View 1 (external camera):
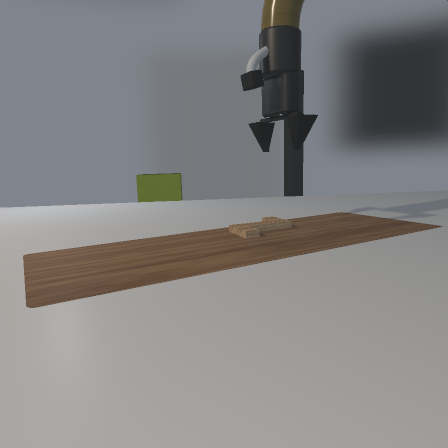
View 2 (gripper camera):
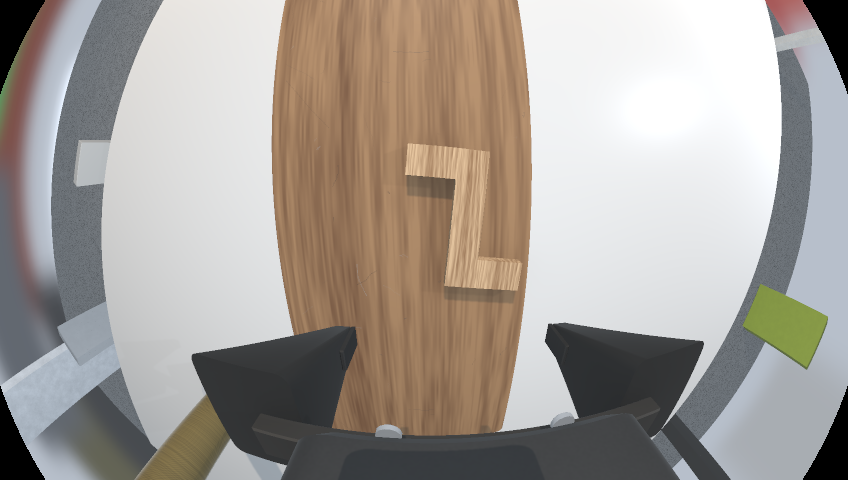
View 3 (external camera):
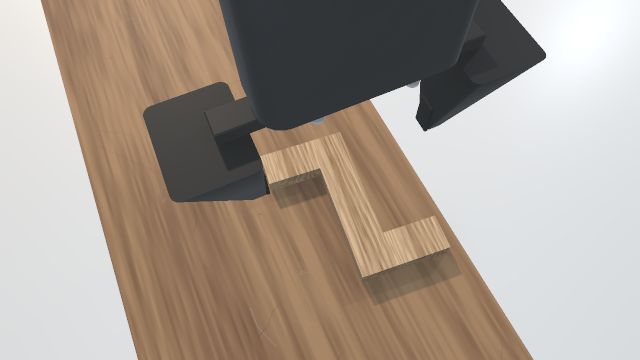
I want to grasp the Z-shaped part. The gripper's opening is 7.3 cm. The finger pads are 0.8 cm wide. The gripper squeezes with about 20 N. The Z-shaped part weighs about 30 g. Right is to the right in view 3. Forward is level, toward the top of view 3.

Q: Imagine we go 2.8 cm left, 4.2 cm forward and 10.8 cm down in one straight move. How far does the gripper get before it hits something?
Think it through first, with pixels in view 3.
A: Path of the gripper's tip: (345, 154) to (298, 180)
Height above the table: 13.0 cm to 2.3 cm
Nothing is in the way.
Answer: All the way
